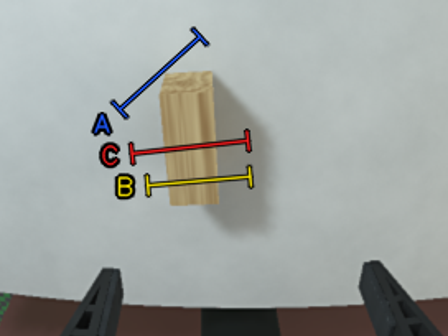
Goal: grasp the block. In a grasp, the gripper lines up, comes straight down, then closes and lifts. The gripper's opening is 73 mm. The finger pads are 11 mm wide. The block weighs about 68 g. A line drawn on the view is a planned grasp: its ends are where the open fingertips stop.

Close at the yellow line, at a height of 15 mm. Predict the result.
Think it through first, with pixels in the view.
Open fingertips: (147, 185) and (250, 176)
Way in: clear.
The fingers overlap it by 32 mm from their tips.
Width at the pads: 31 mm
Once gripped, the pads press on it head-on.
Weight: about 68 g
Center of mass: (191, 137), 37 mm horizontally from the middle of where it's gripped
The pads can hold that.
Answer: It's held firmly, and lifts cleanly.
